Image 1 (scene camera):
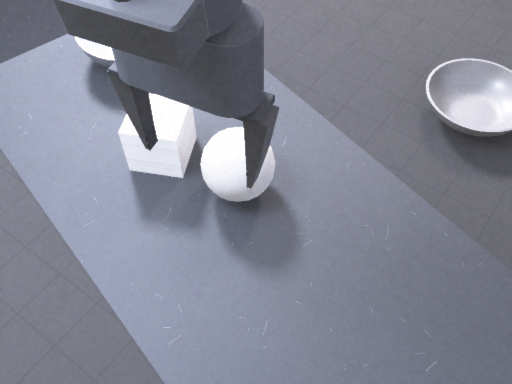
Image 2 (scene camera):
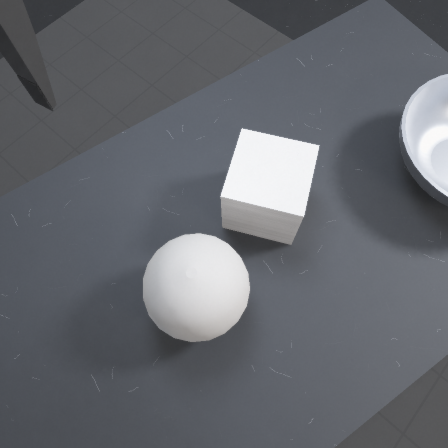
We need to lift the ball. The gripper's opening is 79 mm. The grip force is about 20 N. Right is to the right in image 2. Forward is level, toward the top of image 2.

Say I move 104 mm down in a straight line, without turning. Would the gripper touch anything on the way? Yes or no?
No
